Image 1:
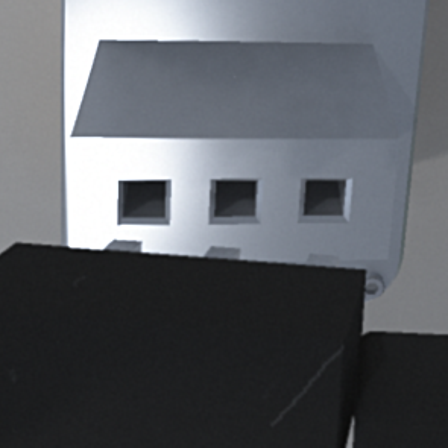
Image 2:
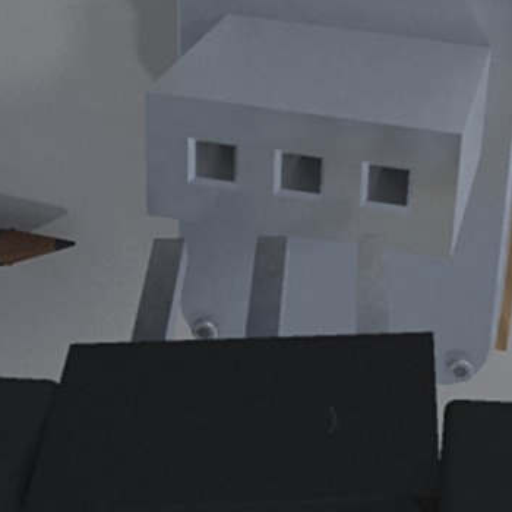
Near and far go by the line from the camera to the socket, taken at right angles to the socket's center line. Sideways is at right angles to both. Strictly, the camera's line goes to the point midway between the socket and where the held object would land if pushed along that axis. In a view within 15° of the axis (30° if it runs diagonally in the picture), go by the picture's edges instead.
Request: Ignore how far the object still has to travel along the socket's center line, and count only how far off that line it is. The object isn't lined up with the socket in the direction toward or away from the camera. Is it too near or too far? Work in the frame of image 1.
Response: Too near

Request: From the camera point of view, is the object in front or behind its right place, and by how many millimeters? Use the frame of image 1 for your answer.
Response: In front, 1.3 mm

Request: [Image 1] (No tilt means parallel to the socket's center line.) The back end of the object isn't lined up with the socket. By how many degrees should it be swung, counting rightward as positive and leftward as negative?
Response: +12°

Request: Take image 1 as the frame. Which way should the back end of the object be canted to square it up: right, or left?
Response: It should be canted right.

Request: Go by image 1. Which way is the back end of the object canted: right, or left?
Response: It's canted left.

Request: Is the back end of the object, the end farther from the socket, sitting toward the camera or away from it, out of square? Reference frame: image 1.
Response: Toward the camera

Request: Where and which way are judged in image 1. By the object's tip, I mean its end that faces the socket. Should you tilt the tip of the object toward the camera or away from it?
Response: toward

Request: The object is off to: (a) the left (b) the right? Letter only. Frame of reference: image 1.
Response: a

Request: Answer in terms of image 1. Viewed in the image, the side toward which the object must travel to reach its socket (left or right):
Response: Right

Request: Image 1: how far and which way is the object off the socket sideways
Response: 1.3 mm left
